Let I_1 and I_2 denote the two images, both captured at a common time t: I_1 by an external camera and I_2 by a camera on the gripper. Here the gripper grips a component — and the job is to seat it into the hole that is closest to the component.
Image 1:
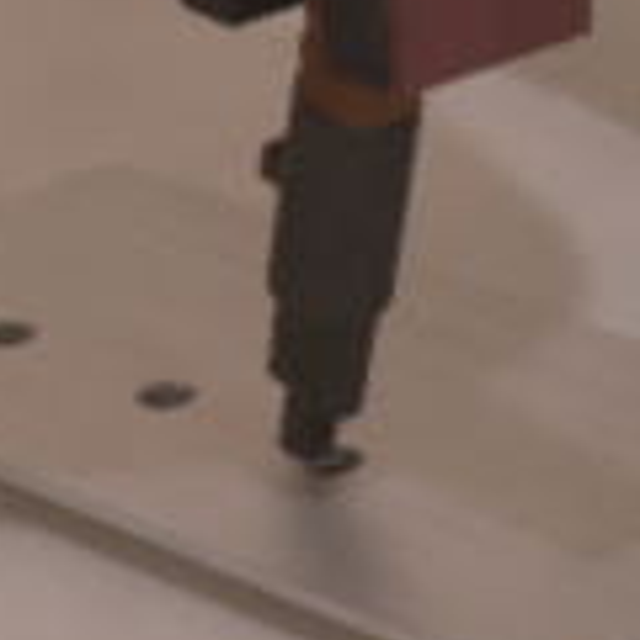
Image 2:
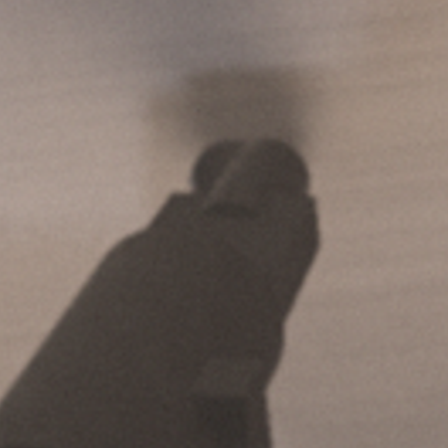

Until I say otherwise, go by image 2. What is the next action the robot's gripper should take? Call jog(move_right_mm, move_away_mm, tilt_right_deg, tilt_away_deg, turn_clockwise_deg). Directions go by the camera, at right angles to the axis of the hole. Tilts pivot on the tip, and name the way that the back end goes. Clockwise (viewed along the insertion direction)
jog(-2.3, 1.1, 15, -2, 0)
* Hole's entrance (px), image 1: (332, 460)
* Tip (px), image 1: (306, 444)
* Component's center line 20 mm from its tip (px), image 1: (333, 259)
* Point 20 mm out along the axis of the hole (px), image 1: (318, 252)
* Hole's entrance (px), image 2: (234, 181)
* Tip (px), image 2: (272, 175)
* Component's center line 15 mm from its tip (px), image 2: (197, 299)
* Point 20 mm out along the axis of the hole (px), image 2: (225, 353)
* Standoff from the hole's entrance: 1 mm
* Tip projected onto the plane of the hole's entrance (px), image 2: (272, 166)
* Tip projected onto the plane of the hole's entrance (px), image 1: (307, 456)
